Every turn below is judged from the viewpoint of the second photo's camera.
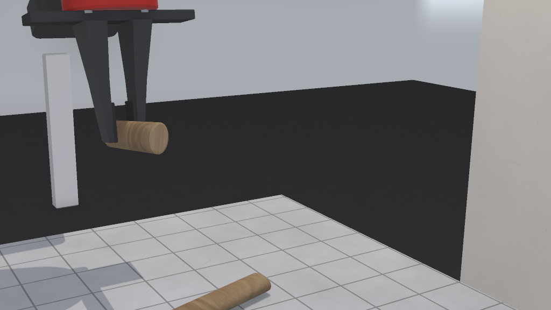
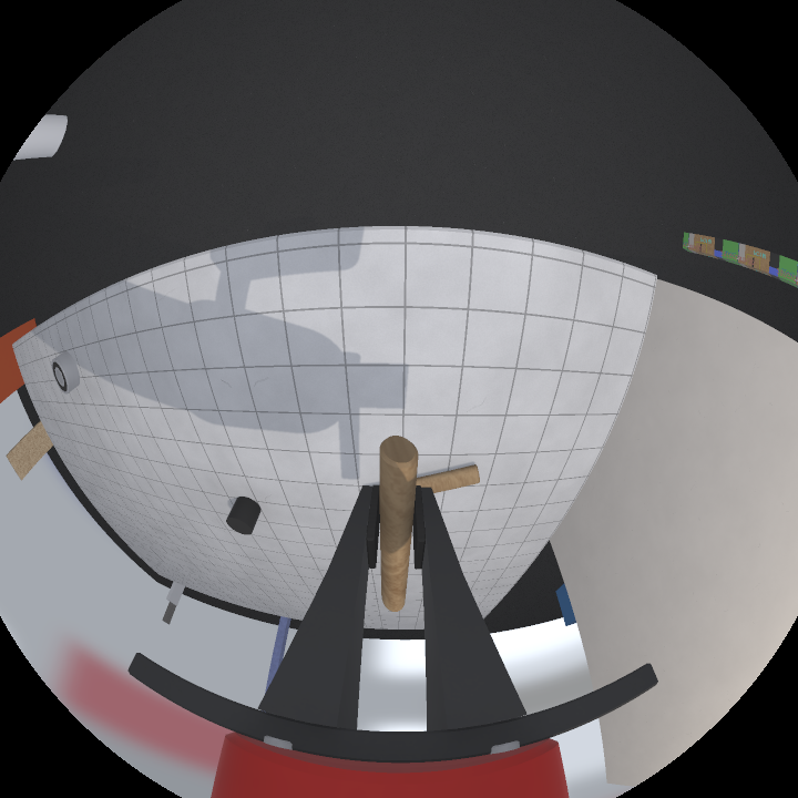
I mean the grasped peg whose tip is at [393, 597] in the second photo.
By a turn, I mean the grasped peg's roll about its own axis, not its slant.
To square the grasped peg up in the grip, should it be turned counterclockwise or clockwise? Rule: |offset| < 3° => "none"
Clockwise
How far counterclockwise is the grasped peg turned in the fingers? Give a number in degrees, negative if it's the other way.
10
